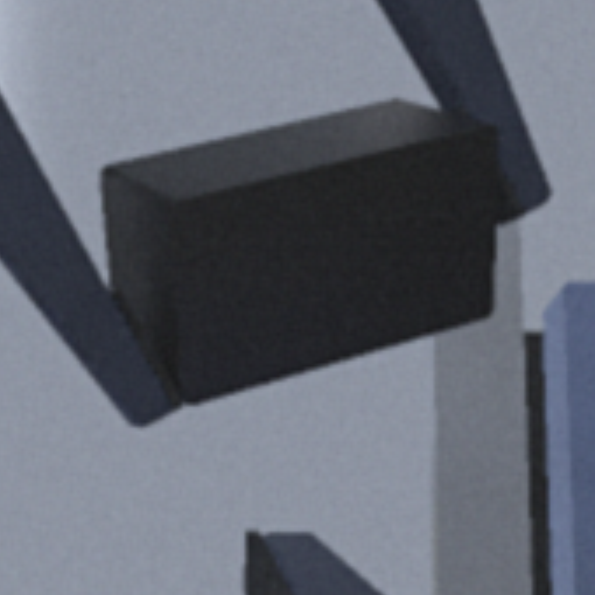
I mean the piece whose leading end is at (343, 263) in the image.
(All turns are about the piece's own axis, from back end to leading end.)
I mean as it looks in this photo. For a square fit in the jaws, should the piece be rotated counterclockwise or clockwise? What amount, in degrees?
Counterclockwise, 15°
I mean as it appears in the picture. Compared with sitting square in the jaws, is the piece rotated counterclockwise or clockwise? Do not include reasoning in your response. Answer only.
Clockwise
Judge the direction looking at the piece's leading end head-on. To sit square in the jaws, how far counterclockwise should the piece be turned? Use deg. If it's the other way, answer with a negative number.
15
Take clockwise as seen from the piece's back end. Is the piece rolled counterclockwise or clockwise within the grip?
Counterclockwise
